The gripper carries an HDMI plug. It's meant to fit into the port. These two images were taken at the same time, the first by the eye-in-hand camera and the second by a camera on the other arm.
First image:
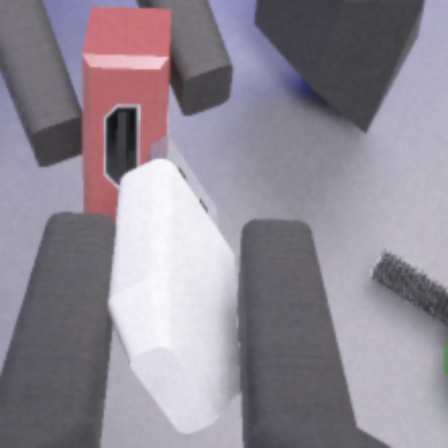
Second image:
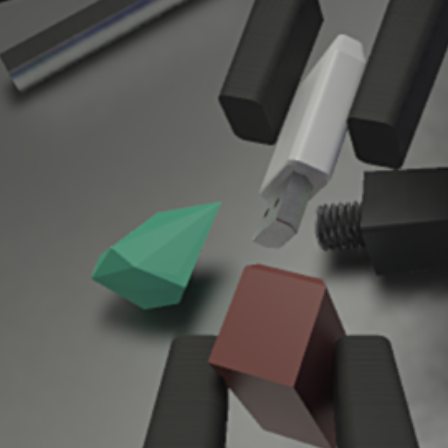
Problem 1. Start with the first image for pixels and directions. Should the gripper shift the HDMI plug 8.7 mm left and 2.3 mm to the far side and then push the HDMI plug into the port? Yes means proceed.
No. Roll the HDMI plug 31.1° clockwise, as seen from its rear end. Then make that move, and slide it straight in.
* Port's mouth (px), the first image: [121, 146]
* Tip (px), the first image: [179, 178]
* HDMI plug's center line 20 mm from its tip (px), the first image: [176, 276]
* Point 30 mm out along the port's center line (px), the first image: [104, 290]
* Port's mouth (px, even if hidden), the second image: [309, 307]
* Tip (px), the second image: [275, 236]
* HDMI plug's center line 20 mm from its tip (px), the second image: [311, 134]
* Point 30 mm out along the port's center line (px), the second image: [362, 148]
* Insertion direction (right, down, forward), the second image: [-0.33, 0.80, -0.51]
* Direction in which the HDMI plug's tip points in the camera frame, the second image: [-0.32, 0.81, -0.50]
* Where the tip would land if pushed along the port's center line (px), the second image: [255, 289]
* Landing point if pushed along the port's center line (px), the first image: [180, 138]
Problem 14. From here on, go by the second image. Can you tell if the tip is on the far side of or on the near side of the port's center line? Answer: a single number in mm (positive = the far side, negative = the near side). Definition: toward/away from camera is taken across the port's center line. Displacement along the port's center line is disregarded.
1.1
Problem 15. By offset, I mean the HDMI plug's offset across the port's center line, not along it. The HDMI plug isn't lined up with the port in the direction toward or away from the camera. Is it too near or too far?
Too far
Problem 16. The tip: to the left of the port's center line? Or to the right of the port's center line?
Left
